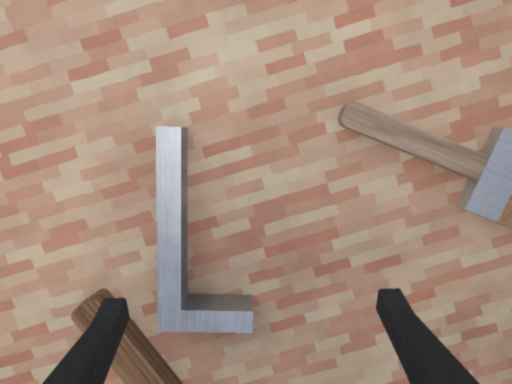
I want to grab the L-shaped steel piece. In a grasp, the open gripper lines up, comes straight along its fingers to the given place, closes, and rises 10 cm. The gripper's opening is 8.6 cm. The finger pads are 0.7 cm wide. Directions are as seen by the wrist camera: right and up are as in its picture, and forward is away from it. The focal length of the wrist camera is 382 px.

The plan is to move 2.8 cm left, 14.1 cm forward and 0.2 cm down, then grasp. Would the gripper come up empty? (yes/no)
no

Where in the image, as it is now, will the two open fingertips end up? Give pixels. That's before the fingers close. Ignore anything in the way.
[155, 250] and [276, 247]

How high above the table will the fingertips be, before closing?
1.2 cm
